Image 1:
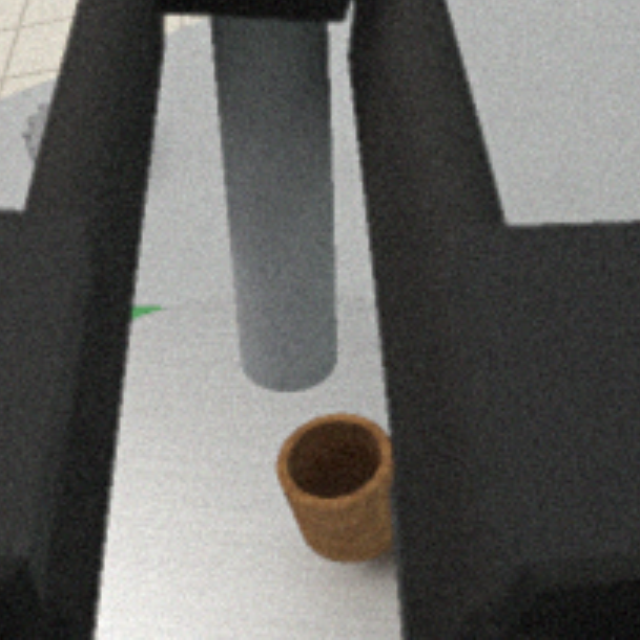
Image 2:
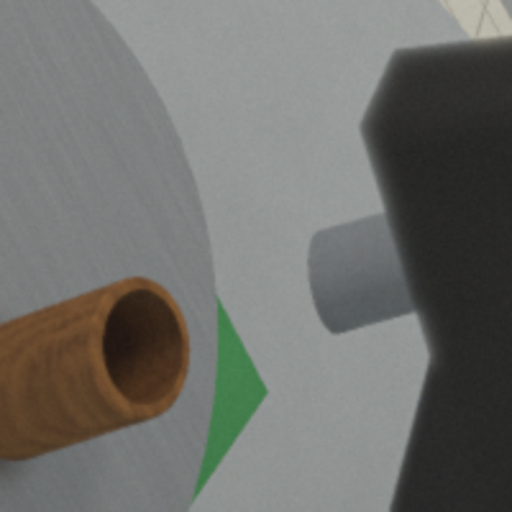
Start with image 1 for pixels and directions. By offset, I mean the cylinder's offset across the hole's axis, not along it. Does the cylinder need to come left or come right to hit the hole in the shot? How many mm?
Right, 1 mm
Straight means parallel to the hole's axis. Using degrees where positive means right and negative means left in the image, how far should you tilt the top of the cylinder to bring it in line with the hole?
-11°
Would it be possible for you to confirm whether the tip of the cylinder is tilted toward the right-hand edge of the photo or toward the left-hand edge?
It is tilted toward the left-hand edge.
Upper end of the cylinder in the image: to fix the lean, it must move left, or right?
left
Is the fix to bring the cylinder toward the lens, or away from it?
Away from the lens, 1 mm.
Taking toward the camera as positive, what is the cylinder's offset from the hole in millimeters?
1 mm
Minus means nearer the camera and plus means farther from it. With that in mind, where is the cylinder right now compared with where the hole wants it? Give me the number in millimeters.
-1 mm
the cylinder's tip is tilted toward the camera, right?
yes
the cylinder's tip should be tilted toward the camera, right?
no
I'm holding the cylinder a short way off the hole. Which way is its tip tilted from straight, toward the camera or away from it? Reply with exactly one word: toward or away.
toward
